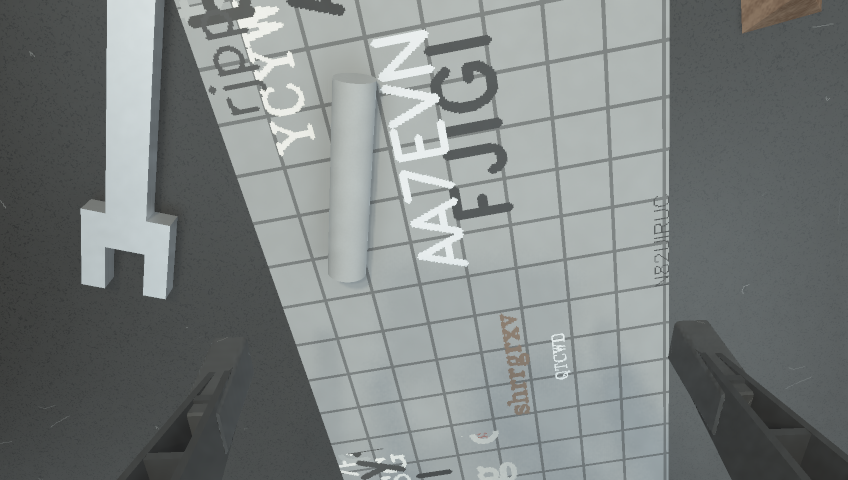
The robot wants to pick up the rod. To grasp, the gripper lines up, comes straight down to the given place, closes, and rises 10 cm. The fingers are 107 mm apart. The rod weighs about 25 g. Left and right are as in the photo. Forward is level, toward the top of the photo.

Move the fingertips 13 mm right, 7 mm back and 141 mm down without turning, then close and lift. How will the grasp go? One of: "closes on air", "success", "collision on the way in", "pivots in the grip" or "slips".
collision on the way in

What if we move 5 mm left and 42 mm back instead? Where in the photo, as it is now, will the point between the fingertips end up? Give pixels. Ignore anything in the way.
(440, 464)

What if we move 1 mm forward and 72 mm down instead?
(445, 219)
